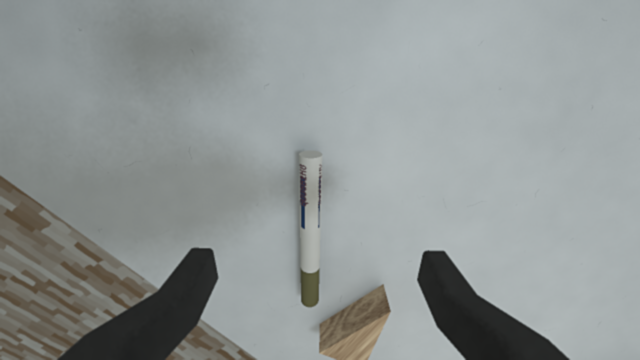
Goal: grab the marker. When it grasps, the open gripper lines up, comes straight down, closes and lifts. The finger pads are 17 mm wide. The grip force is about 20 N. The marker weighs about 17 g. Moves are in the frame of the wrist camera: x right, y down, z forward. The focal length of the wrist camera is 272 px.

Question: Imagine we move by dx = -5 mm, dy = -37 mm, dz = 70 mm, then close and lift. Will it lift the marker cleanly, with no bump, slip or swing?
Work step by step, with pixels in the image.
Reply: Open fingertips: (249, 173) and (372, 175)
Their height above the table: 23 mm
Way in: clear.
Between the pads: nothing. They close 7 mm short of it.
Answer: No
